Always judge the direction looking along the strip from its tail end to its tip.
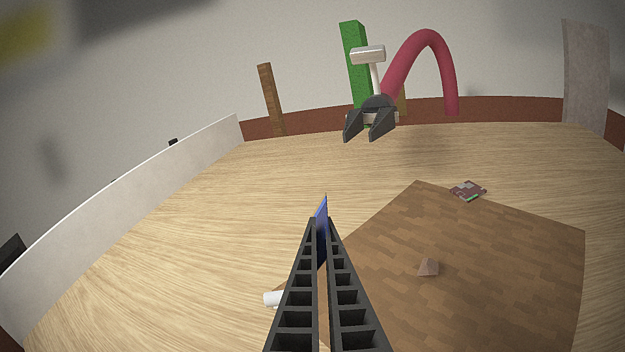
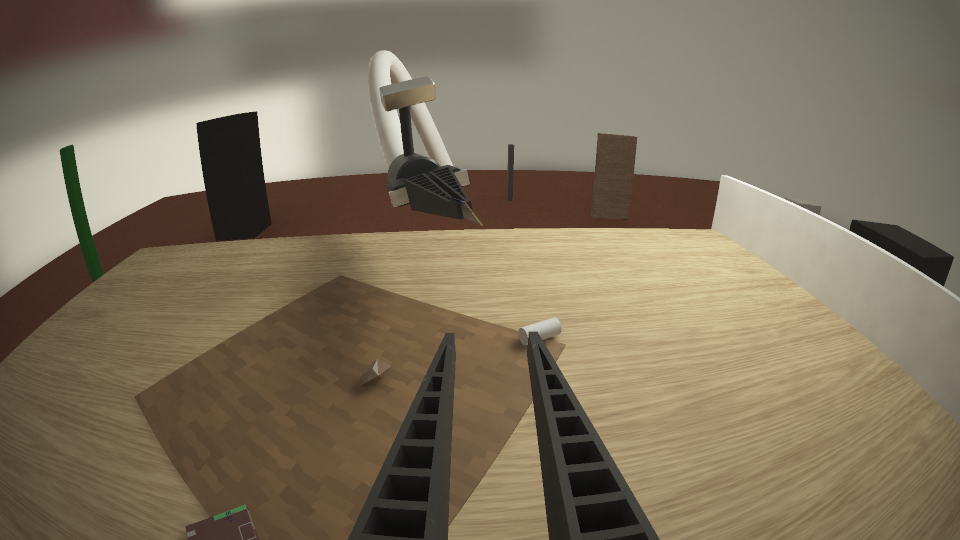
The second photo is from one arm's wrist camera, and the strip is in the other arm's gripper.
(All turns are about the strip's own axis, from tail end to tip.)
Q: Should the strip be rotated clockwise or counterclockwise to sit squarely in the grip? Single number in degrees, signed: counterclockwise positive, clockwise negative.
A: 24
